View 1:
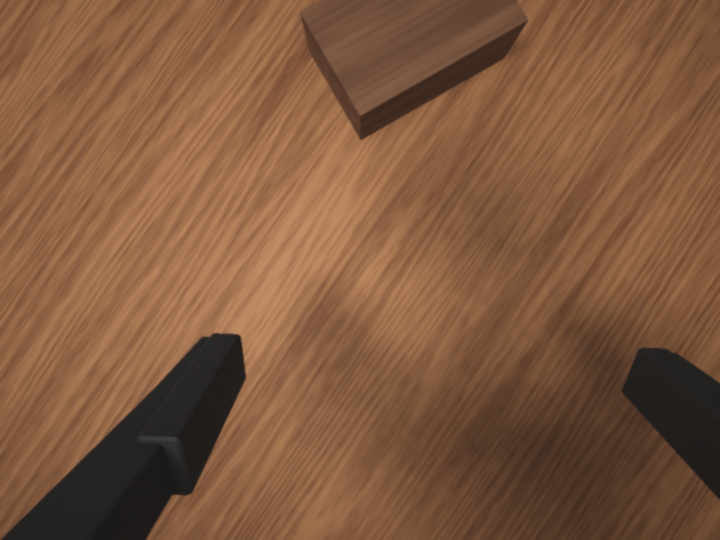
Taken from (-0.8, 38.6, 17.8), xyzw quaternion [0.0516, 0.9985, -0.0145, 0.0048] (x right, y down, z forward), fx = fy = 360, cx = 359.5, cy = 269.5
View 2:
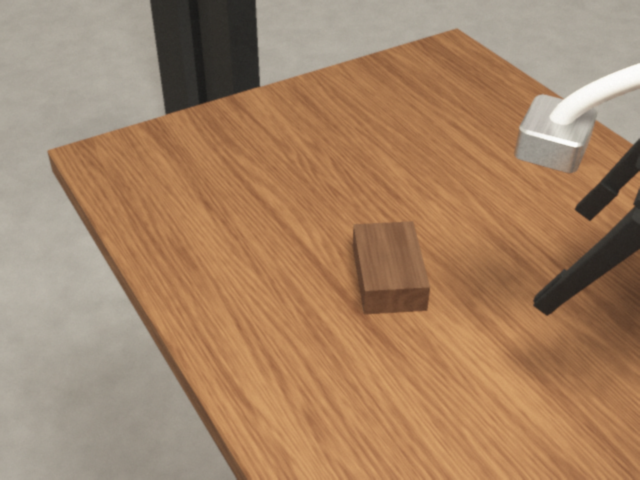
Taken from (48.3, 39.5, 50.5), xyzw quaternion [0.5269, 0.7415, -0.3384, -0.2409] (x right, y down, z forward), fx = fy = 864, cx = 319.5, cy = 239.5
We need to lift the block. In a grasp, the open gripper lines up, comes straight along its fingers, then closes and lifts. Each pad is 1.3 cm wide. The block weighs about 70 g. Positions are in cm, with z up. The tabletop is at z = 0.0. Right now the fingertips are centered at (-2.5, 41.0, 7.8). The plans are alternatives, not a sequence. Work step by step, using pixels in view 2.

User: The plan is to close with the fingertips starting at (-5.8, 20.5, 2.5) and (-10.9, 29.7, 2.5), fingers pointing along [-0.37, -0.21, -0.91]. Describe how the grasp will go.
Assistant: Open fingertips: (317, 225) and (434, 211)
Their height above the table: 2.5 cm
Way in: clear.
The fingers overlap it by 0.5 cm from their tips.
They only catch its edge, so the first finger pushes it aside.
Answer: A finger catches its edge, and pushes it aside.

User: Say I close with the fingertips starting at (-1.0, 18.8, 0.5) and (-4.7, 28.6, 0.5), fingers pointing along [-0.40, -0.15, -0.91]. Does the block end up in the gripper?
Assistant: Open fingertips: (279, 274) and (403, 272)
Their height above the table: 0.5 cm
Way in: a finger hits the block at (415, 267).
Answer: No.

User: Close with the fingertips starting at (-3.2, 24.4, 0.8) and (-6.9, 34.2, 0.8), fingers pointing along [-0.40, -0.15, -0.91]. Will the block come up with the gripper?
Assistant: Open fingertips: (350, 269) and (474, 267)
Their height above the table: 0.8 cm
Way in: clear.
The fingers overlap it by 2.4 cm from their tips.
Width at the pads: 5.1 cm
Once gripped, the pads press on it head-on.
Weight: about 70 g
Center of mass: (389, 266)
The pads can hold that.
Answer: Yes.
